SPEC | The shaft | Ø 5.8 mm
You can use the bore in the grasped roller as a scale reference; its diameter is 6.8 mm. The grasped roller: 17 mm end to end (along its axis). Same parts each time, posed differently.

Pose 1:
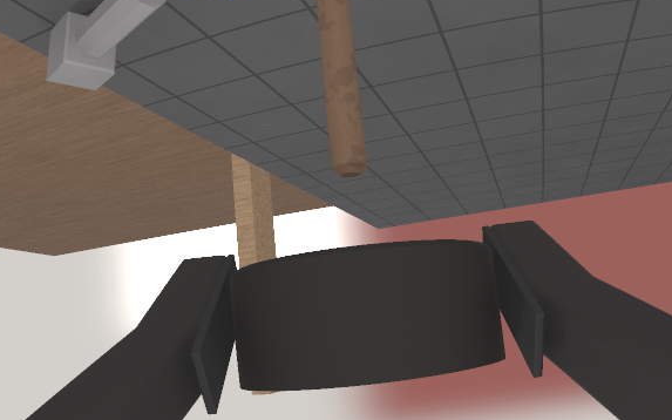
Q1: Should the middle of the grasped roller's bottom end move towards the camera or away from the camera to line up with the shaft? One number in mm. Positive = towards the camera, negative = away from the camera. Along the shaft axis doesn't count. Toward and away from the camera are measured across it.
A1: 0.0
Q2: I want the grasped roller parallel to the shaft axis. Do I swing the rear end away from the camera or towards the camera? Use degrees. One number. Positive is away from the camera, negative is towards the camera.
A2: 0
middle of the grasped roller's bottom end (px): (360, 263)
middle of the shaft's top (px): (350, 174)

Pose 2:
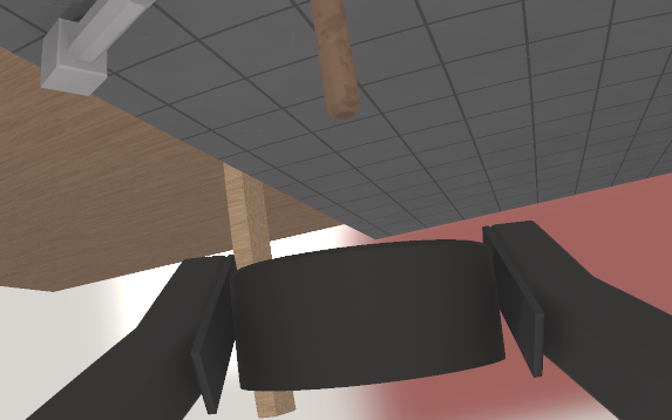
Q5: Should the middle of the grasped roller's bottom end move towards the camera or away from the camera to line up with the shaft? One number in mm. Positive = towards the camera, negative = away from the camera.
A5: +1.0
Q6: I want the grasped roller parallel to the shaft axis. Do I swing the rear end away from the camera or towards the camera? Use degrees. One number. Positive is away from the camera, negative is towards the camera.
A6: -2
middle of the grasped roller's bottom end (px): (360, 263)
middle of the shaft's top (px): (345, 115)

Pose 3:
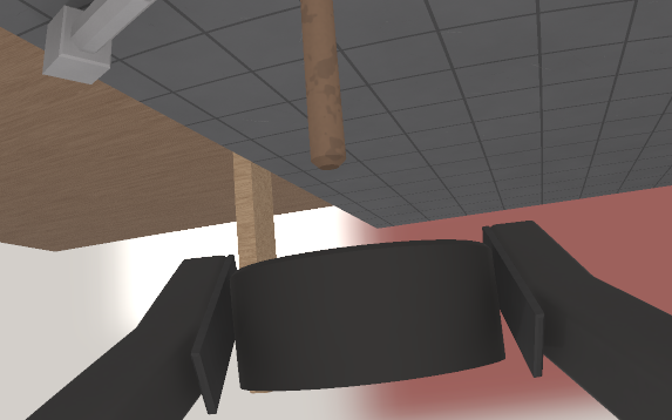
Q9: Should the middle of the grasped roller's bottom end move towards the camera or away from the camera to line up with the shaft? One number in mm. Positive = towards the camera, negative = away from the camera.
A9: +0.6
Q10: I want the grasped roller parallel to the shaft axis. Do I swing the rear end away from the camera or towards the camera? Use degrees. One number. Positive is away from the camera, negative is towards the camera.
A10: 0
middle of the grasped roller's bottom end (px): (360, 263)
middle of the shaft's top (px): (329, 167)

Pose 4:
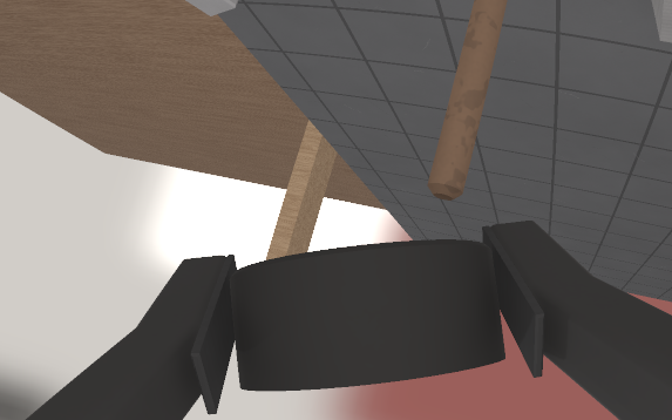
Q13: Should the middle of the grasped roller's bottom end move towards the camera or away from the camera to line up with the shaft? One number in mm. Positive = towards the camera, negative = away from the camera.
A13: +2.9
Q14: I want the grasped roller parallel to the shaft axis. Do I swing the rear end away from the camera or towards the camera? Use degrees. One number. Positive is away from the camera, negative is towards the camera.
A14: -1
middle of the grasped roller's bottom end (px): (360, 263)
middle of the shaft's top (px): (443, 196)
